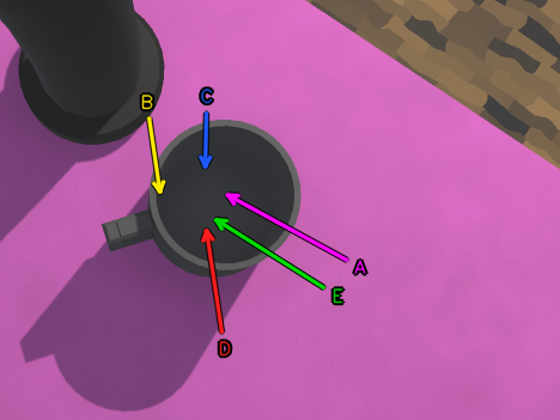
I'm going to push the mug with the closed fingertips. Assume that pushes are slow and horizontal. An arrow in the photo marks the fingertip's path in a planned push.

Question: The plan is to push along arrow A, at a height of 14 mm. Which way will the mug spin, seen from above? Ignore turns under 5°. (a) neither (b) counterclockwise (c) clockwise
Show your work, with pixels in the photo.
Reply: The push goes from (346, 259) to (227, 195).
In the photo, it goes mostly left.
The center of mass is at (207, 208). Projected to the push's height, it's at (204, 212).
The push's line passes above the center of mass.
Pushing left, above the center of mass, turns it counterclockwise.
Answer: b
